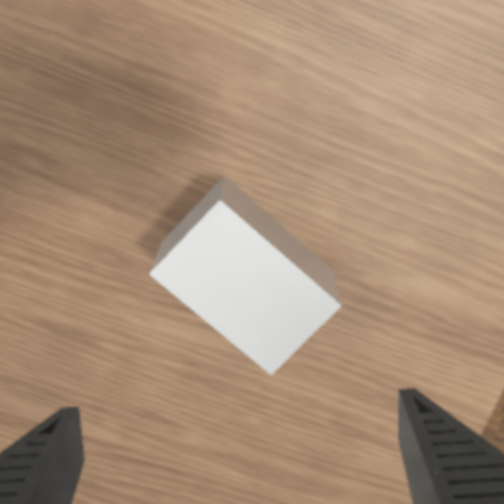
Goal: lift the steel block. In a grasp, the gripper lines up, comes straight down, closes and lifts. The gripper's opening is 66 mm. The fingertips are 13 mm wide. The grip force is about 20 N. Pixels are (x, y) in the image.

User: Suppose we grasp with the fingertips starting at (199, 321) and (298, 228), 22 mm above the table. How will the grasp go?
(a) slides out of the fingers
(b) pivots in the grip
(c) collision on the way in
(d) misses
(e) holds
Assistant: e
